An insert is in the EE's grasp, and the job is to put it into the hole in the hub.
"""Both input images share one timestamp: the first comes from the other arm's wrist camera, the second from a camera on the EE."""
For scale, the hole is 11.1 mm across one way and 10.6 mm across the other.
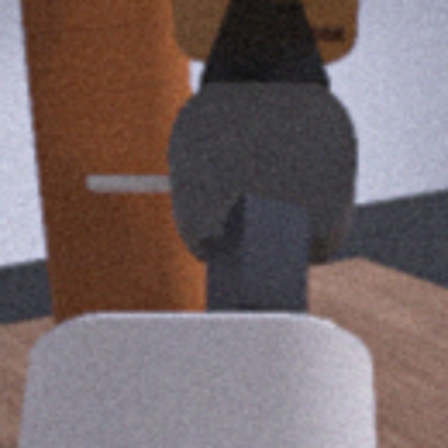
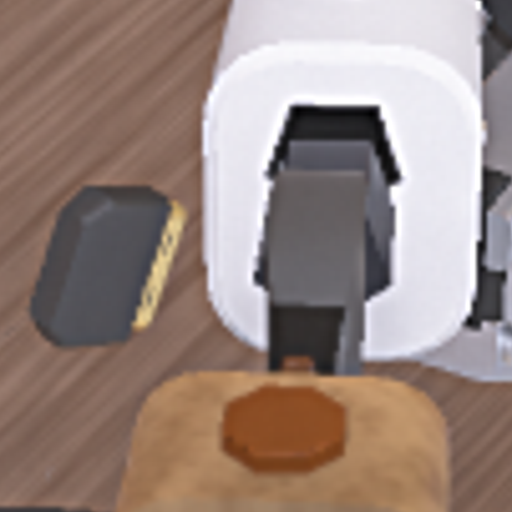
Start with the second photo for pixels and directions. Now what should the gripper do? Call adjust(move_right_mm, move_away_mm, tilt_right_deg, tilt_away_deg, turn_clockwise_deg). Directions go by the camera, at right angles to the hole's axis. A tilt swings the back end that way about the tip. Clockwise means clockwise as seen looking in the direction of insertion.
adjust(0.0, 0.0, 0, 0, 0)

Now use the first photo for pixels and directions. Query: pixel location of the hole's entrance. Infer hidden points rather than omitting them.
(261, 381)

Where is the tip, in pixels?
(261, 334)

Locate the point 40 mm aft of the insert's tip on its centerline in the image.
(265, 45)

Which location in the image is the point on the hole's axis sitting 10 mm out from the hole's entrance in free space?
(262, 296)

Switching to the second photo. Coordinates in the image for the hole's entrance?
(334, 158)

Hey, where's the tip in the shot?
(331, 187)

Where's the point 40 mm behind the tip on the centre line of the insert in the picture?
(299, 462)

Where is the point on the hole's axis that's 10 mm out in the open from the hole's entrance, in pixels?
(327, 212)

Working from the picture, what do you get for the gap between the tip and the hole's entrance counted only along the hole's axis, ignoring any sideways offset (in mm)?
5.4 mm

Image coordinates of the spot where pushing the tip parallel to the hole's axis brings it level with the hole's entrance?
(334, 158)

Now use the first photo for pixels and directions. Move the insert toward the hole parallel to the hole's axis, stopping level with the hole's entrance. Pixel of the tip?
(260, 381)
